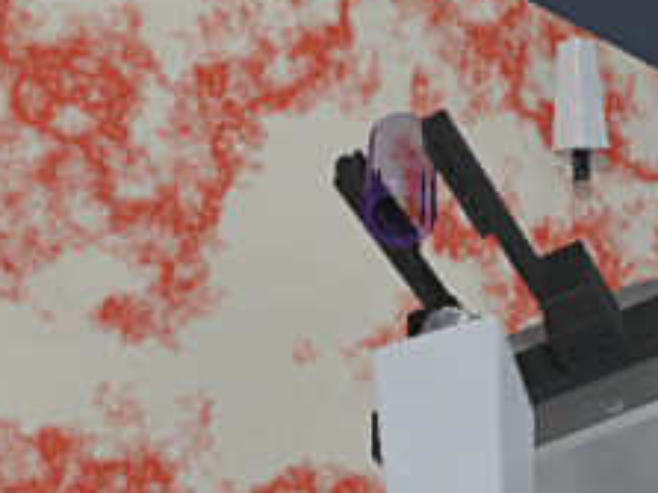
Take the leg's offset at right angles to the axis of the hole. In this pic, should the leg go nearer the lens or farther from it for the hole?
Farther
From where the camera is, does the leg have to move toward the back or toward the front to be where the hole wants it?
back
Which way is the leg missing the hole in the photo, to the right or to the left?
It's missing it to the right.
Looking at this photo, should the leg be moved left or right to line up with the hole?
It should be moved left.
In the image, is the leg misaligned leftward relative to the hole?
No
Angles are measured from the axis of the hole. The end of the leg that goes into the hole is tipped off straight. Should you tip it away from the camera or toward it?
toward
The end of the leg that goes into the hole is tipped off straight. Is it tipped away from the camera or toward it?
away
